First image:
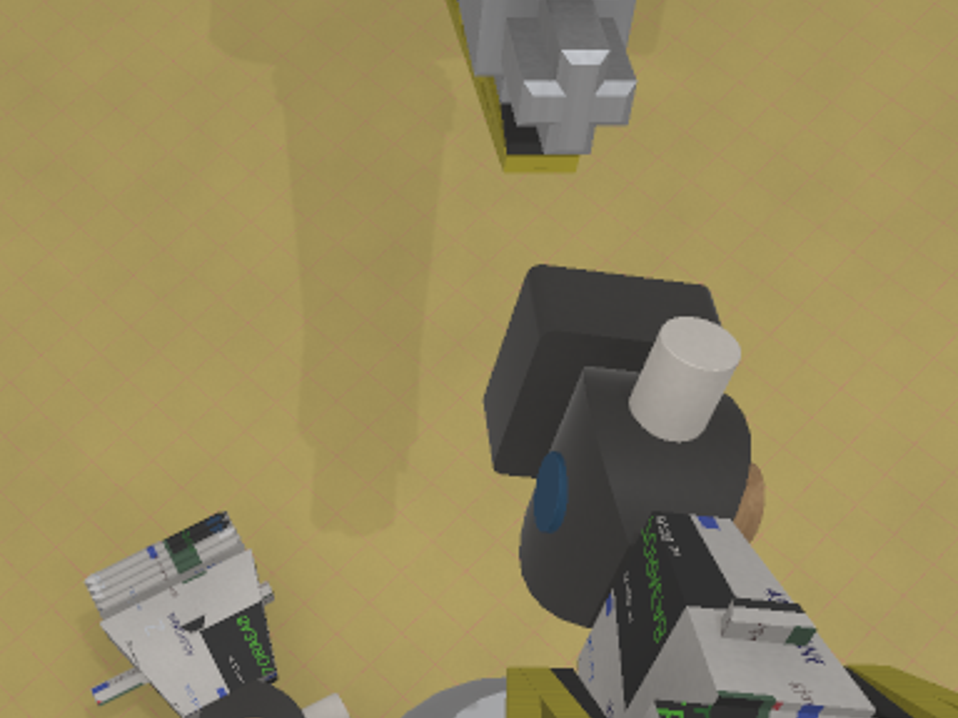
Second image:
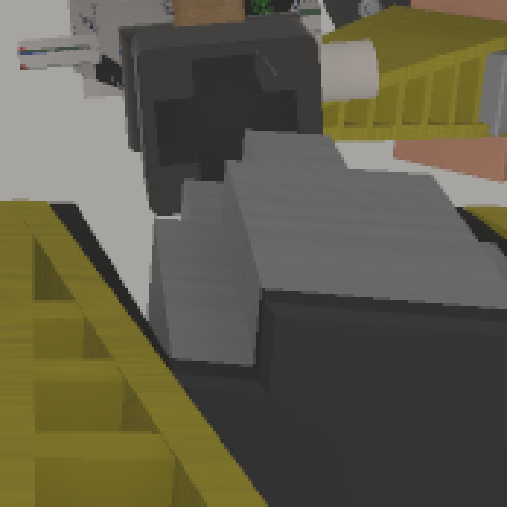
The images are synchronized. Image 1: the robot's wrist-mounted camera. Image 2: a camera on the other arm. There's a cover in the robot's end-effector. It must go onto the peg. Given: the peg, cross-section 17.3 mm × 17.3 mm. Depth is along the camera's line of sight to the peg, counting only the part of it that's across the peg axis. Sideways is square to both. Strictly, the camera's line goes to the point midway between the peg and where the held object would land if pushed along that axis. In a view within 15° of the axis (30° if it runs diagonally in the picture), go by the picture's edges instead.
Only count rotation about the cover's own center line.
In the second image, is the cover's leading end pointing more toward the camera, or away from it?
toward

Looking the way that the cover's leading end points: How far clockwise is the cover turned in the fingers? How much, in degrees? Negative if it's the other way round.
8

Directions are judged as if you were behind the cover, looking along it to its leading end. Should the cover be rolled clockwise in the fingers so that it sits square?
no

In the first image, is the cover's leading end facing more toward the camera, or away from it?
away
